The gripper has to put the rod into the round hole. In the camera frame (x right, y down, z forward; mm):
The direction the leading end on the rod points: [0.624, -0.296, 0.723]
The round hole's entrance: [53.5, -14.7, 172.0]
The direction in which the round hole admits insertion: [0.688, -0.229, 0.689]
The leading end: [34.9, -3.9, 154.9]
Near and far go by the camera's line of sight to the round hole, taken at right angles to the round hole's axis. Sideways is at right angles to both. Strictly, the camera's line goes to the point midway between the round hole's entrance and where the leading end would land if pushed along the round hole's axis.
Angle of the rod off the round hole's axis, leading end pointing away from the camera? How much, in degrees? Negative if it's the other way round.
2.7
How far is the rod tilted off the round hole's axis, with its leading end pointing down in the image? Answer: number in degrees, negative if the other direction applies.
-5.0
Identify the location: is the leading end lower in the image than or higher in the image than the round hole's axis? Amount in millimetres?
4.2 mm lower
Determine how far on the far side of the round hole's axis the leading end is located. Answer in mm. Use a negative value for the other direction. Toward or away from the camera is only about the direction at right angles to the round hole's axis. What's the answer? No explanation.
2.3
